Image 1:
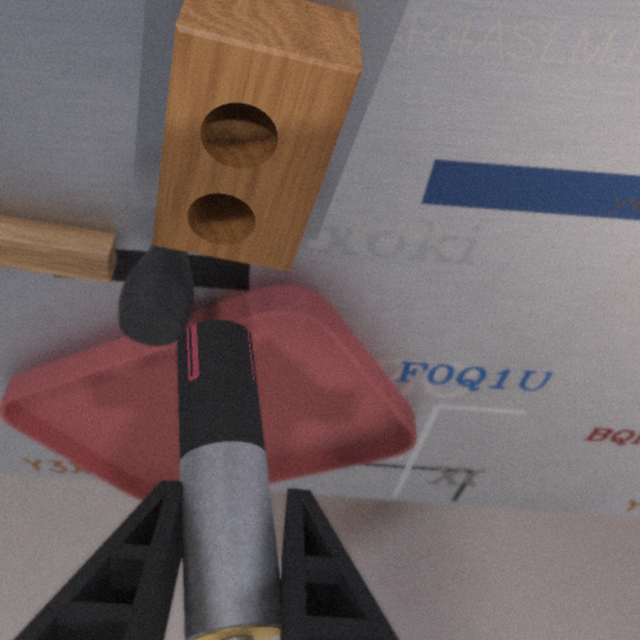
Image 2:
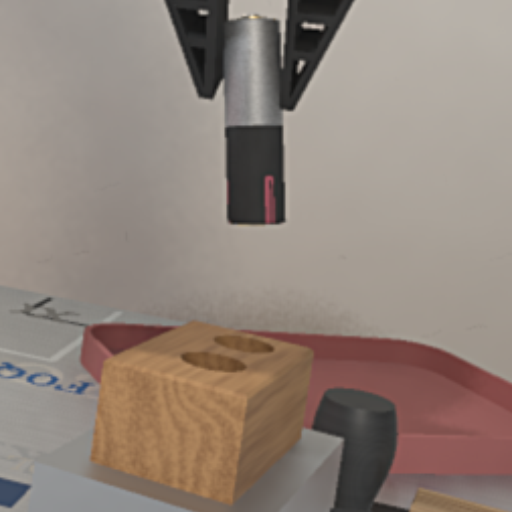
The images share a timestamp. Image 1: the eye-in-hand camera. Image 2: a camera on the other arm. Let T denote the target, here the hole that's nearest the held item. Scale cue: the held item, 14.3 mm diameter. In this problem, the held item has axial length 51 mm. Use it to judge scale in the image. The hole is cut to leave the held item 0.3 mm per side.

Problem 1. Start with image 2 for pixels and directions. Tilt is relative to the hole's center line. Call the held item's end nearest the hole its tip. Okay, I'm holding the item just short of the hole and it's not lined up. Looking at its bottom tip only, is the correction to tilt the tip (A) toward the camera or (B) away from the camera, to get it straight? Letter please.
B
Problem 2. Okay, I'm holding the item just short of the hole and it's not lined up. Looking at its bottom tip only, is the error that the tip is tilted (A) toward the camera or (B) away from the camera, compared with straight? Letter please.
A
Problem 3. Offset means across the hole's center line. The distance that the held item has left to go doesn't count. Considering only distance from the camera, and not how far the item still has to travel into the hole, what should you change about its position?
Move it closer to the camera
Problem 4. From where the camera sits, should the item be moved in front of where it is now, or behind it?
in front
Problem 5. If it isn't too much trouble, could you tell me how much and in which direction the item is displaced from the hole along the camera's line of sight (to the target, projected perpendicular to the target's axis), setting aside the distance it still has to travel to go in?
5.0 mm away from the camera
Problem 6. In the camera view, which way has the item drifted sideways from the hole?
To the left
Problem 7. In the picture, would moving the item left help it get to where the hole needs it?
No
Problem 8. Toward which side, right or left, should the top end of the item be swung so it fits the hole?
right
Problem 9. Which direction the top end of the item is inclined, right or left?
It is inclined to the left.
